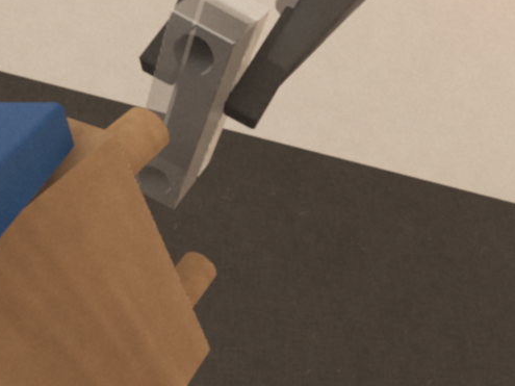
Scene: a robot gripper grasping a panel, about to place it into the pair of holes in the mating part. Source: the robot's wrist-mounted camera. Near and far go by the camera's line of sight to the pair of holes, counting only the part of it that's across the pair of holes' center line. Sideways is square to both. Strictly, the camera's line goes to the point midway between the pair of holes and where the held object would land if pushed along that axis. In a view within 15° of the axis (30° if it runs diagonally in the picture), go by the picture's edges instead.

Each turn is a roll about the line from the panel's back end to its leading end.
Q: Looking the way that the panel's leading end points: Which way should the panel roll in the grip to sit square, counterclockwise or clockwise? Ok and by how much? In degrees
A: 1° counterclockwise
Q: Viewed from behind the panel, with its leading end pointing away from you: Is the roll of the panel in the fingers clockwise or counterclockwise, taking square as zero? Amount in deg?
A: 1° clockwise
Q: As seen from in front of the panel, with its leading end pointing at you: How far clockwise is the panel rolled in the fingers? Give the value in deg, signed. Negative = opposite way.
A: -1
